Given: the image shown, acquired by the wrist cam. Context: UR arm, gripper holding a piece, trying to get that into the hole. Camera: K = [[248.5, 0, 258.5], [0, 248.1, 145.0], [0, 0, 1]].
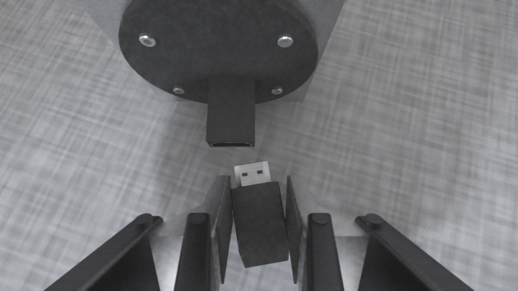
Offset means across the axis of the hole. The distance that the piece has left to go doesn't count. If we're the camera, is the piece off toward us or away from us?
away from us
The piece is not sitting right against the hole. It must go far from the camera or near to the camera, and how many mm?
Near to the camera, by 9.5 mm.
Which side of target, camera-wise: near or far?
Far.
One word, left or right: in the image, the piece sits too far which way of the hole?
right
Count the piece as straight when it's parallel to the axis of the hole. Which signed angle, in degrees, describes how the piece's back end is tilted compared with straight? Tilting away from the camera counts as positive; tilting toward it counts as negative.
+6°
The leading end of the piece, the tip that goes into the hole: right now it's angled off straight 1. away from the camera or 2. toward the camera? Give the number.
2
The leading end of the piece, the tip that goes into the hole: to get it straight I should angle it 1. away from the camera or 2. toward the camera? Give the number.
1
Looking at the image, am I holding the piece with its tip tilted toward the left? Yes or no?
Yes
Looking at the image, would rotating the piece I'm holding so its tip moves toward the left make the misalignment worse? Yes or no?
Yes
